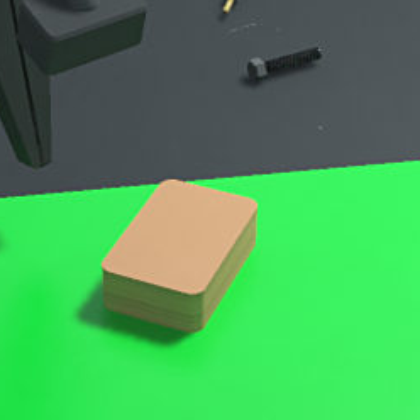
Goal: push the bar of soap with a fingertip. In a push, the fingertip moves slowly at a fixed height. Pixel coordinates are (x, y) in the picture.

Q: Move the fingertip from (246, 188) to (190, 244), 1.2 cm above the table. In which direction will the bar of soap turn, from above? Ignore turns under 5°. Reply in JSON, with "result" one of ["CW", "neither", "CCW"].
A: {"result": "neither"}
